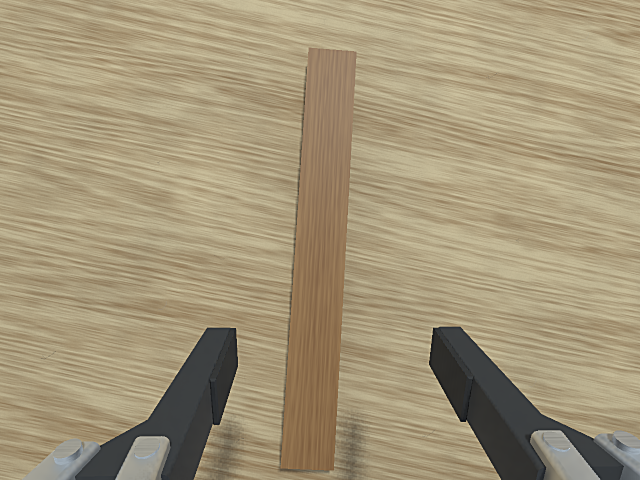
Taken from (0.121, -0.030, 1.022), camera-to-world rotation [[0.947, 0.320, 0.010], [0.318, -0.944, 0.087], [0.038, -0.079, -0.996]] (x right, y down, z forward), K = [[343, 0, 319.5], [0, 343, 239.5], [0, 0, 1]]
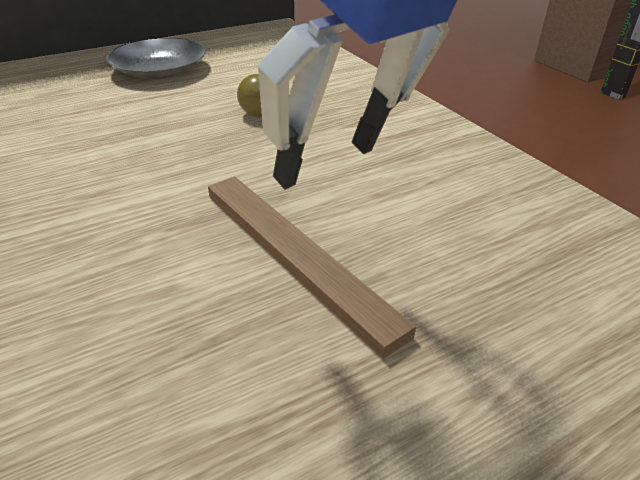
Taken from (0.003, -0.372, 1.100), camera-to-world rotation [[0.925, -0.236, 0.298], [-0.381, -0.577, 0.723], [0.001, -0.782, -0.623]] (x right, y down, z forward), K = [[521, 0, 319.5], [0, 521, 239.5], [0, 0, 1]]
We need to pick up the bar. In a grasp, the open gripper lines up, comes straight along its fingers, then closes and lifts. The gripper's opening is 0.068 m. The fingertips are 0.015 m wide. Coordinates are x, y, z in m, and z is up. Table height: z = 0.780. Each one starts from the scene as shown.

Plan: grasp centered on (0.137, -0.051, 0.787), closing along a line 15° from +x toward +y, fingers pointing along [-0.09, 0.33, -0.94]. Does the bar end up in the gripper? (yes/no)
yes

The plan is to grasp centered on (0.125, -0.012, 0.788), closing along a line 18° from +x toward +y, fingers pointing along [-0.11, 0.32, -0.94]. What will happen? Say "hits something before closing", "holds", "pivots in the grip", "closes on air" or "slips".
holds

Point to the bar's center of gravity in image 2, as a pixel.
(295, 250)

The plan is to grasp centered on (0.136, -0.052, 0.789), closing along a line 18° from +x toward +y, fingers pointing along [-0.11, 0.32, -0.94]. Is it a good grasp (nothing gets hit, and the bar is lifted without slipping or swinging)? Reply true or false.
true

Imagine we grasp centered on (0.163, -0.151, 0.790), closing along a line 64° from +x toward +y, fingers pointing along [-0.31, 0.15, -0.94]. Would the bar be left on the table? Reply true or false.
true

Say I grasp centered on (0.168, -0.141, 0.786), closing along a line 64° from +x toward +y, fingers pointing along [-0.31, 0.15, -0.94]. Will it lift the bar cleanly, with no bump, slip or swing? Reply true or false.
false
